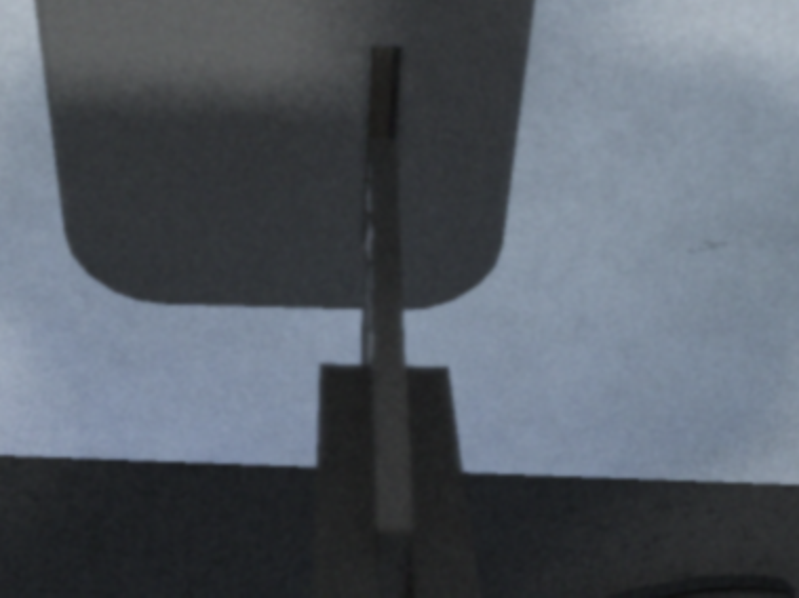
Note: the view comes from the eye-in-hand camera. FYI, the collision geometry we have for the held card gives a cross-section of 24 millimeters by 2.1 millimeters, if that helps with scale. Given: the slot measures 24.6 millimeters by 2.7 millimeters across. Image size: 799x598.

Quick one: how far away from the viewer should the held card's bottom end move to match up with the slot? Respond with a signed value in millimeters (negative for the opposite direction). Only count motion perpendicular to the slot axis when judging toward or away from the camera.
-1
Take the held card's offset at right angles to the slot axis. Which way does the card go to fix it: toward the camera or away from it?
Toward the camera, 1 mm.
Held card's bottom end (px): [377, 240]
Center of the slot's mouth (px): [381, 153]
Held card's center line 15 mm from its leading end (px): [380, 397]
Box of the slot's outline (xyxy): [362, 49, 402, 247]
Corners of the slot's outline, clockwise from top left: [371, 49], [402, 50], [390, 247], [362, 246]
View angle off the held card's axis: 48°
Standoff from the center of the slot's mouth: 9 mm
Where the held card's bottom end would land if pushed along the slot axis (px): [375, 162]
